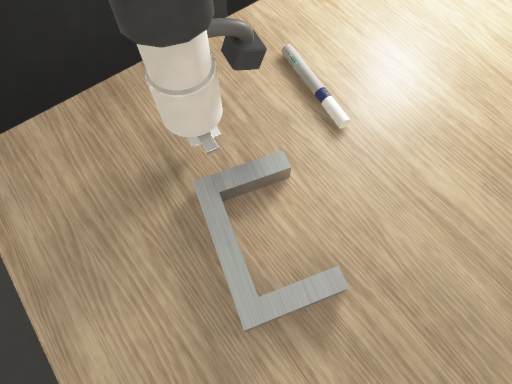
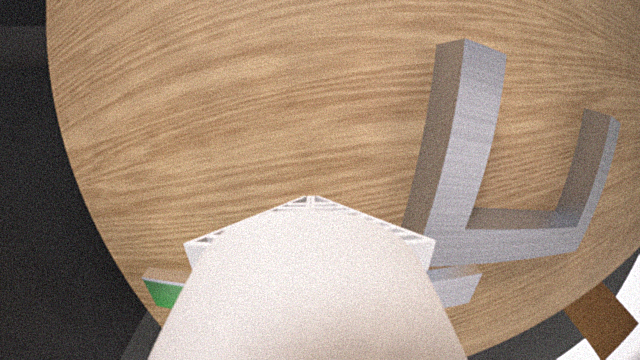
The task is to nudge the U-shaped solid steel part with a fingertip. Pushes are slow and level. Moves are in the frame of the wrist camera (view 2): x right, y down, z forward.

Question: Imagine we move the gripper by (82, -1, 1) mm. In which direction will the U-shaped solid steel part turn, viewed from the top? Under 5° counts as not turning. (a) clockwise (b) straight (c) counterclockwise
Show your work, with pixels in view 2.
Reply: The push goes from (311, 208) to (468, 201).
In view 2, it goes mostly right.
The center of mass is at (531, 196).
The push's line passes through the center of mass.
Pushing right, through the center of mass, slides it with almost no turn.
Answer: b

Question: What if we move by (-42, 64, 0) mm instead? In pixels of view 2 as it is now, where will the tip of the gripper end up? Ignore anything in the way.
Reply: (234, 323)

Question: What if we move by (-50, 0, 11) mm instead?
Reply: (218, 204)

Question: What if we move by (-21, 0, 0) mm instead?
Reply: (265, 207)
